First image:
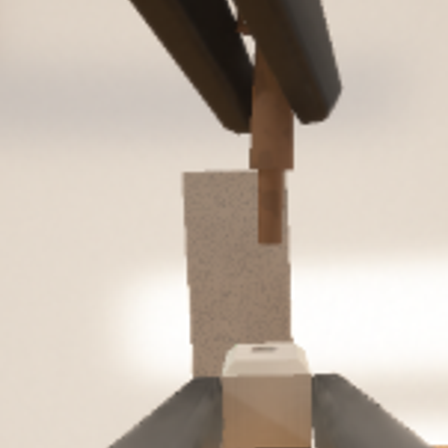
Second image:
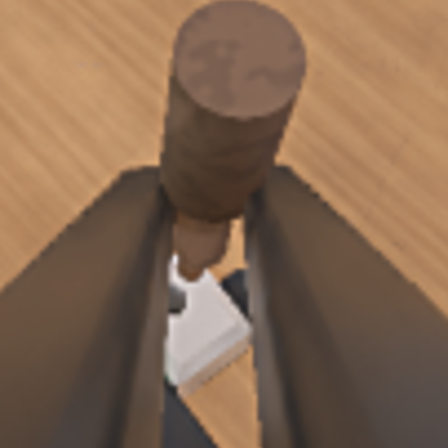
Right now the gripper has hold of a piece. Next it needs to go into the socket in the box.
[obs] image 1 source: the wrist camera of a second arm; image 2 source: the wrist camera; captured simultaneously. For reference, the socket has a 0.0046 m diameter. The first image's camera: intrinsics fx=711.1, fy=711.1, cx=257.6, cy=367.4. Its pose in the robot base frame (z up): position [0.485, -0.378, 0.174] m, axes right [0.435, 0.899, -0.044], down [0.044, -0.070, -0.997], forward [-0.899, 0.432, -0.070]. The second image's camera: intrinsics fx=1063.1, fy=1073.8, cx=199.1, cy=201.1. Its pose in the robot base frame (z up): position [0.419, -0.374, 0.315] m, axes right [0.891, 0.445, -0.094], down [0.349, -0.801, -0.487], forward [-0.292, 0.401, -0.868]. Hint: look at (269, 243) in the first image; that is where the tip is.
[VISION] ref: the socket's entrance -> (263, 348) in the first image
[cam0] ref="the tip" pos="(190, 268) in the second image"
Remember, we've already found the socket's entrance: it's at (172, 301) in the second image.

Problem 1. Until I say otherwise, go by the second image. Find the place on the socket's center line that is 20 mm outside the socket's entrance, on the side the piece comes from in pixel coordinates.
(173, 259)
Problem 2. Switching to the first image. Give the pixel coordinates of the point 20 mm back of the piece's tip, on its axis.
(272, 116)
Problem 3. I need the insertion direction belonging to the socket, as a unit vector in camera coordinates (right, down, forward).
[0.03, 0.97, 0.25]
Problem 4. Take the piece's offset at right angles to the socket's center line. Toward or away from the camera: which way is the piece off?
Toward the camera
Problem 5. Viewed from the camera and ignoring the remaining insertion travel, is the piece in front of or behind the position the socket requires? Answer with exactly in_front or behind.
in_front
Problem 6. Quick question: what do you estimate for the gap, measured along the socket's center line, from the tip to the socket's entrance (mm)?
18.3 mm
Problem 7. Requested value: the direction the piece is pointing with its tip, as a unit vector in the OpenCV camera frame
[-0.02, 0.96, 0.28]
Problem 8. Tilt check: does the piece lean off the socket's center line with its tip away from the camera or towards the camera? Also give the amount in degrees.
Away, 1.5°
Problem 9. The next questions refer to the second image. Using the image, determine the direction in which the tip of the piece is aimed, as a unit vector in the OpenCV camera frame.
[-0.08, 0.37, 0.92]
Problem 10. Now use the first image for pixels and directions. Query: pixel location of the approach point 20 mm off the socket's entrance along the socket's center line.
(260, 232)
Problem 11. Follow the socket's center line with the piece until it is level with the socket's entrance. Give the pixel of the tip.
(272, 351)
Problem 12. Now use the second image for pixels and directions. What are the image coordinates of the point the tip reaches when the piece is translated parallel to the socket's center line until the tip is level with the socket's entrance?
(188, 305)
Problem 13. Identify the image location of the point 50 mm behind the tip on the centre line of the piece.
(231, 94)
